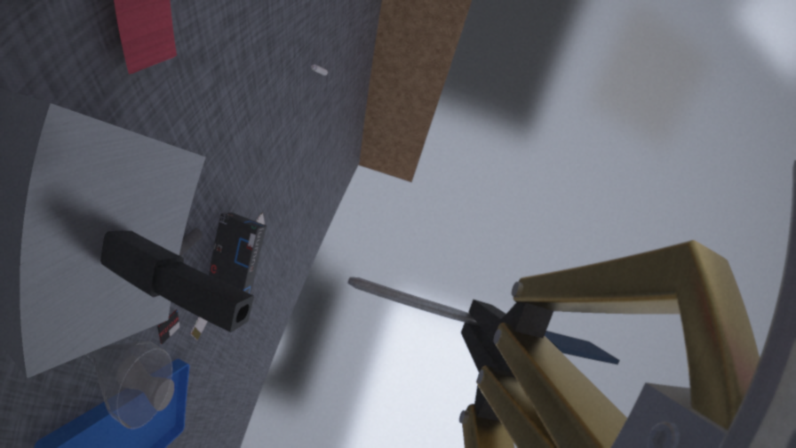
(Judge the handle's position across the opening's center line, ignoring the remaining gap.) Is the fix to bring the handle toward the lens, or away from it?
Toward the lens, 25 mm.
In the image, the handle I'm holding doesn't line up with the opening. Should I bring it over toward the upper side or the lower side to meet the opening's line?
lower
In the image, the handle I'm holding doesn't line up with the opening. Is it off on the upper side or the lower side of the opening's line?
upper
